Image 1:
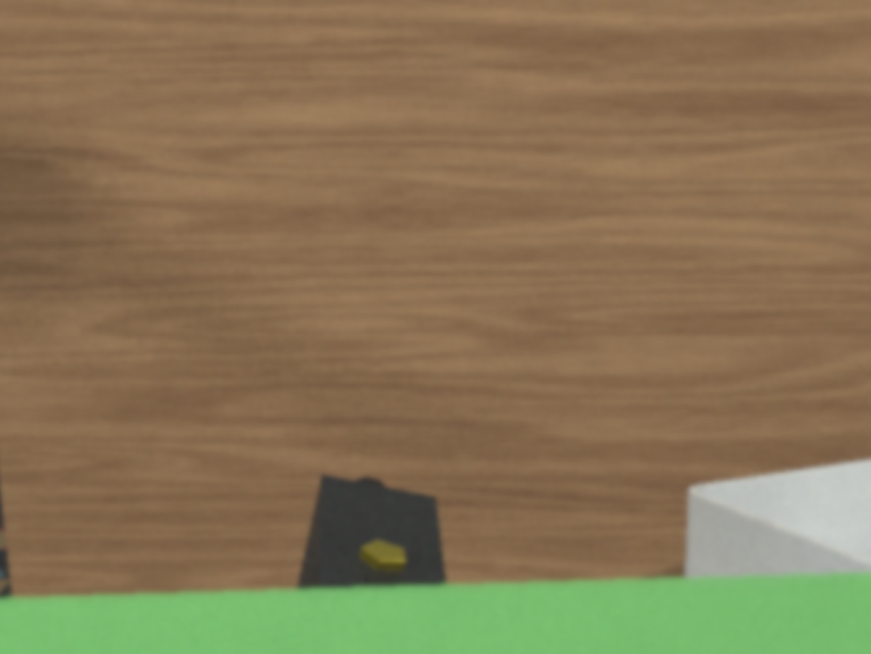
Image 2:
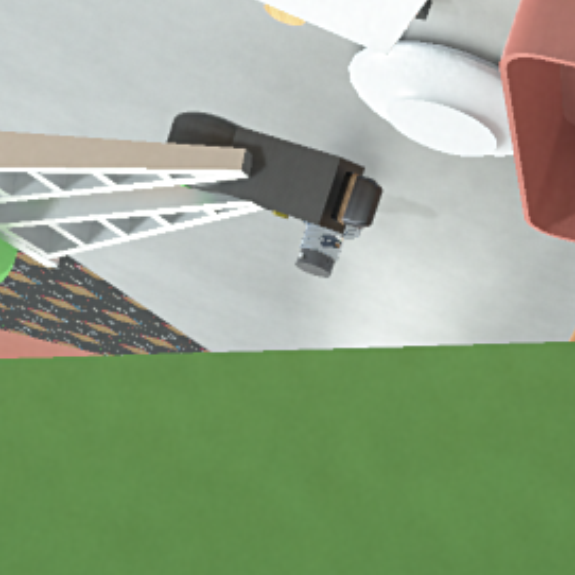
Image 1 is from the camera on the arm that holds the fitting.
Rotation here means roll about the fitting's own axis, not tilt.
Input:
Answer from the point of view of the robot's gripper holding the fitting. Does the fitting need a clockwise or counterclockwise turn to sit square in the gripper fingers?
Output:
counterclockwise

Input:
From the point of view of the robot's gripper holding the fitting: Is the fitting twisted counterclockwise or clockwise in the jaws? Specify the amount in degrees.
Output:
clockwise, 14°

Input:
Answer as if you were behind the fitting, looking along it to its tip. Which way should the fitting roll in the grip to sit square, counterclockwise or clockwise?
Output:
counterclockwise

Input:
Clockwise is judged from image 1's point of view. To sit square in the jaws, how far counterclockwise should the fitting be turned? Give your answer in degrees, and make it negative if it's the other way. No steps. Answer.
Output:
14
